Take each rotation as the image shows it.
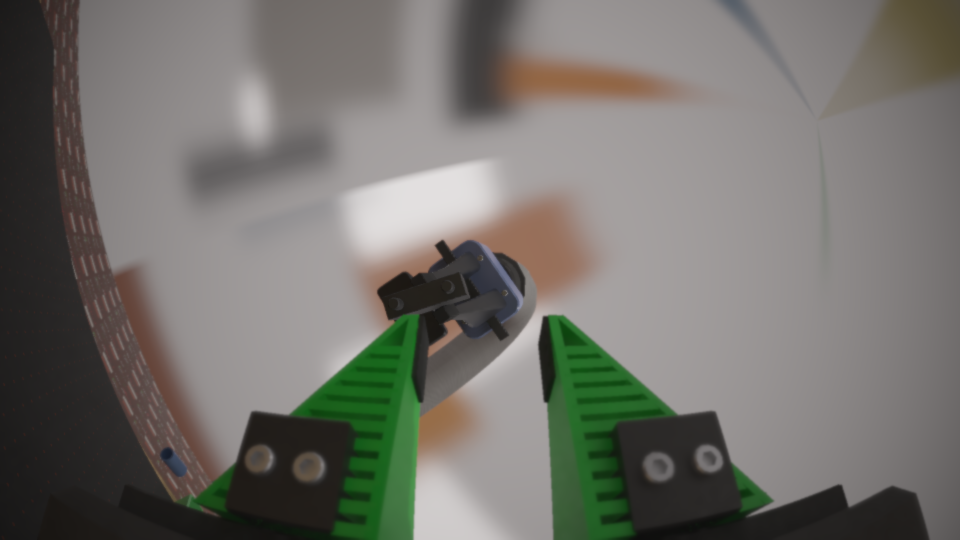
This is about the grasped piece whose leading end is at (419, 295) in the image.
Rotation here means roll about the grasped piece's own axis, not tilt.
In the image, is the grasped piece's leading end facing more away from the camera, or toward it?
toward

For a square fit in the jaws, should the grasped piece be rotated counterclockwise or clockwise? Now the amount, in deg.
16 degrees counterclockwise
